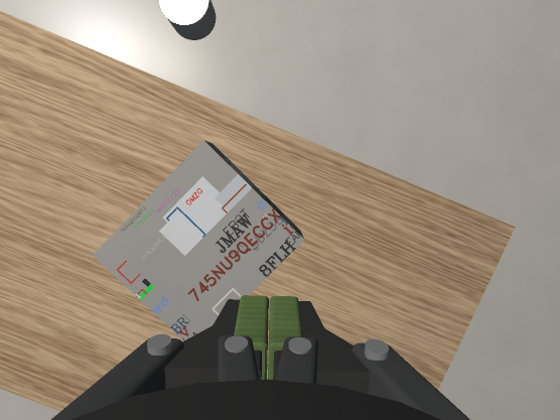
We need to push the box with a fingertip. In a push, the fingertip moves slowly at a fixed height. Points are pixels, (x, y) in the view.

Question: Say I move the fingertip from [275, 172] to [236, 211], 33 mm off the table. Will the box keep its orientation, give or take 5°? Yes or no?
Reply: Yes
